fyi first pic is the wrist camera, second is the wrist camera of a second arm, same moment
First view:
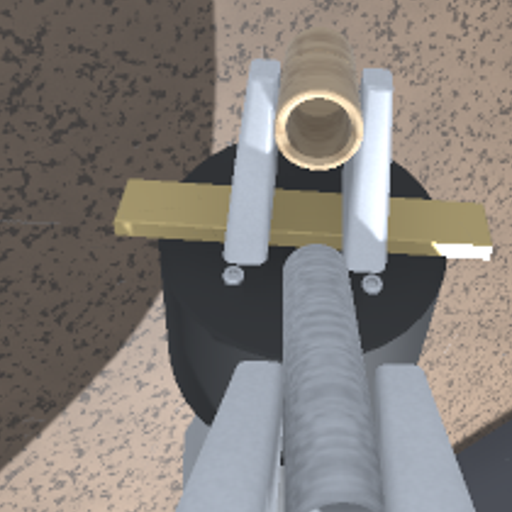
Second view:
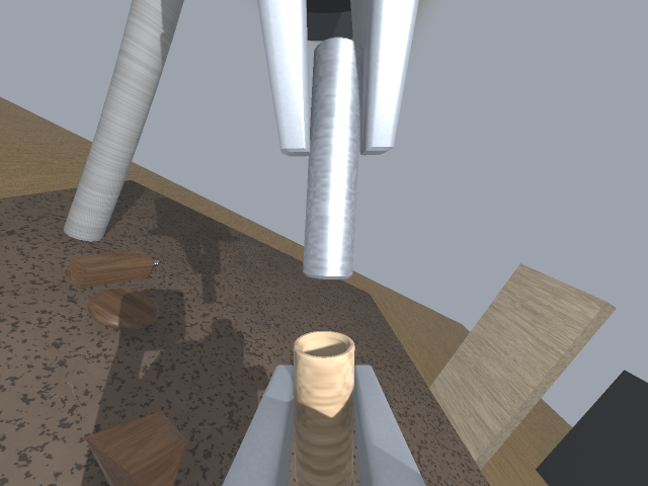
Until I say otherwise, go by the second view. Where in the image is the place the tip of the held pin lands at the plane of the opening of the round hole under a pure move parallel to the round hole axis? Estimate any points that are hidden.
(327, 373)

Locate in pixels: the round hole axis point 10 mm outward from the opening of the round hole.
(323, 311)

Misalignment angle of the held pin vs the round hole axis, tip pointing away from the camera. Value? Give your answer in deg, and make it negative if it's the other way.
-4.9

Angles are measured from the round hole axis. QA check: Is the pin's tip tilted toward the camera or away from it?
The tip is tilted 4.9° toward the camera.

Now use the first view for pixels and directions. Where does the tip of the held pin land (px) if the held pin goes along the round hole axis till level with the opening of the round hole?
(316, 199)

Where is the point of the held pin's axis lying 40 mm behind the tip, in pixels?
(330, 449)

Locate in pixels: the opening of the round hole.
(318, 130)

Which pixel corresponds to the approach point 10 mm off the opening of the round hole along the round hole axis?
(318, 153)

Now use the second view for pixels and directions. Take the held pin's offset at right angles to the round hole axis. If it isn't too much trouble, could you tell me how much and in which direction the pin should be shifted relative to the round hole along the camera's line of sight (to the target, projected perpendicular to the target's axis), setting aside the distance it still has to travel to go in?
16 mm away from the camera

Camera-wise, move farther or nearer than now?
Farther

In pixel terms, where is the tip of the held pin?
(327, 276)

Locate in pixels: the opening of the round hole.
(323, 343)

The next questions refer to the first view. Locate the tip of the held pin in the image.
(315, 270)

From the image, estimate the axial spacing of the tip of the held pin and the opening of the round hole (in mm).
24 mm

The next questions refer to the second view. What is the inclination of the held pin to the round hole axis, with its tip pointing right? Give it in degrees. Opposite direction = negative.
-2.9

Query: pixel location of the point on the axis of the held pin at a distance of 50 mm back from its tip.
(338, 61)

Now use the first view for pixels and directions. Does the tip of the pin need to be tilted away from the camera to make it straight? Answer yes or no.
no

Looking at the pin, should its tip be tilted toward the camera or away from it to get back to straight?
toward
